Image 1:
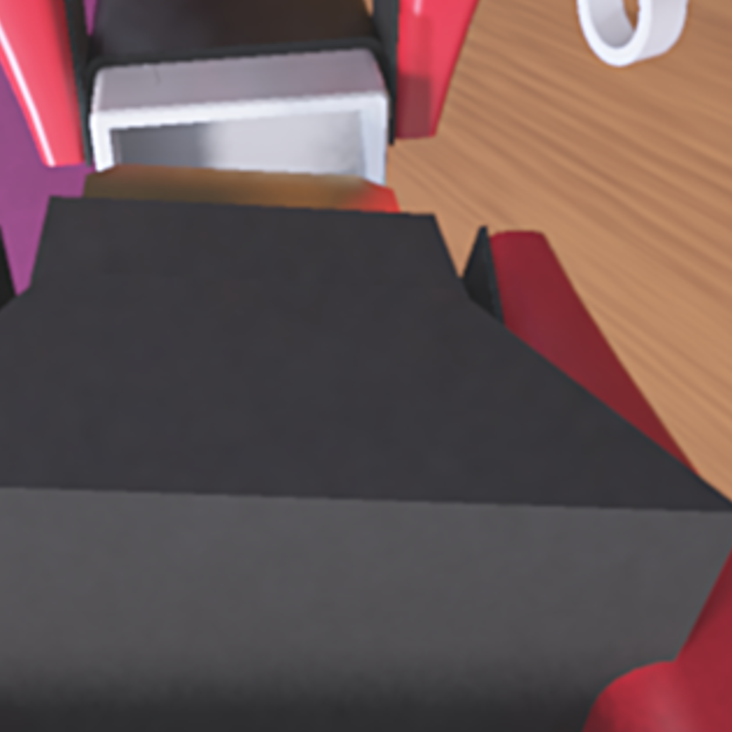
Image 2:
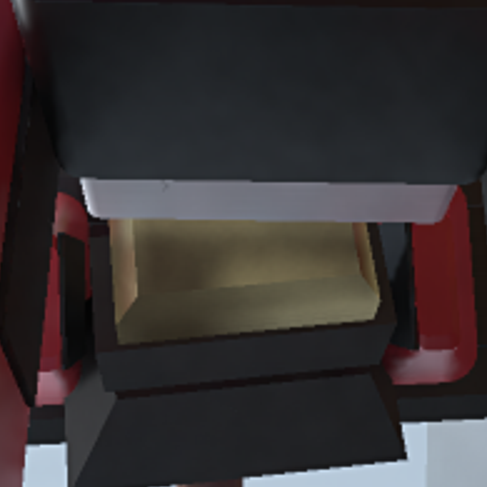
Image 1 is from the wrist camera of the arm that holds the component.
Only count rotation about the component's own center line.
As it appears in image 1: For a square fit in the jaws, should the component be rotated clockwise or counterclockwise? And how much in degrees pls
2.7 deg counterclockwise
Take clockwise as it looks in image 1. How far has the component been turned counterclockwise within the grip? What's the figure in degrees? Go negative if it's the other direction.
-2.7
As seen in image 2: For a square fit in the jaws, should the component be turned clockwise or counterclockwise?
Clockwise
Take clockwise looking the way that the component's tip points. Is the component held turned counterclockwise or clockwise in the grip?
Clockwise
